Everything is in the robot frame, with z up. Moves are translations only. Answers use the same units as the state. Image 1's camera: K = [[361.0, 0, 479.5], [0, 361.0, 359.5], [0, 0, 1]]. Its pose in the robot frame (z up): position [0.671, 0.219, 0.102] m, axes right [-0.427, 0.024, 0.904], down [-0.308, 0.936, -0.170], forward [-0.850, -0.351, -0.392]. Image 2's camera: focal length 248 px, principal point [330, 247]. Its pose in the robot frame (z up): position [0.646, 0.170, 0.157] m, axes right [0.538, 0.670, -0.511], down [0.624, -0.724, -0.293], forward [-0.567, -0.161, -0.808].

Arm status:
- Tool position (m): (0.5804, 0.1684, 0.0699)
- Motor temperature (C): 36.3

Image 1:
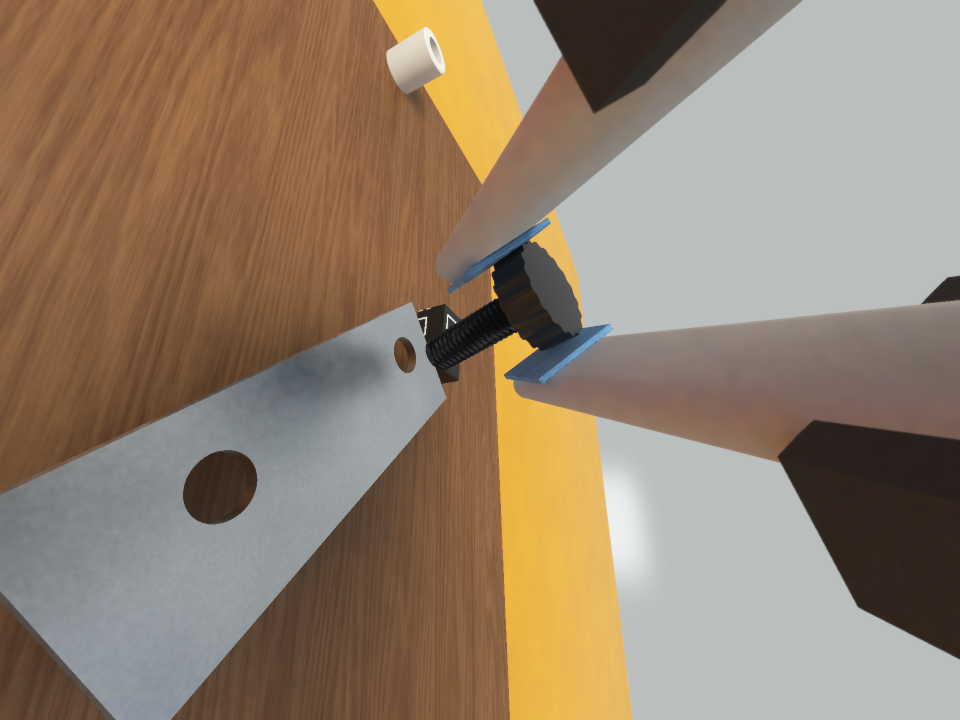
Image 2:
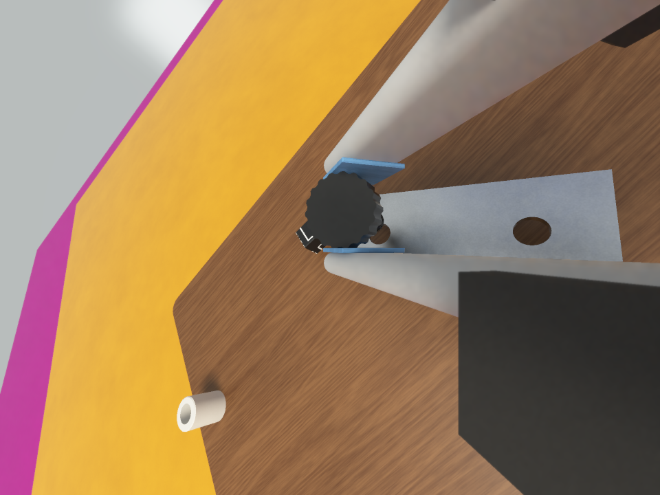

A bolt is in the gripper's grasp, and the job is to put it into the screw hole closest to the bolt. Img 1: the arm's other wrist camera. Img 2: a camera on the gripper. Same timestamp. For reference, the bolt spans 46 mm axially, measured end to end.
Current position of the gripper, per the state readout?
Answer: (0.5804, 0.1684, 0.0699)

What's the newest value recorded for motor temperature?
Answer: 36.3 C

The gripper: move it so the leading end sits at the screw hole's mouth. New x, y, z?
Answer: (0.5808, 0.1660, 0.0567)
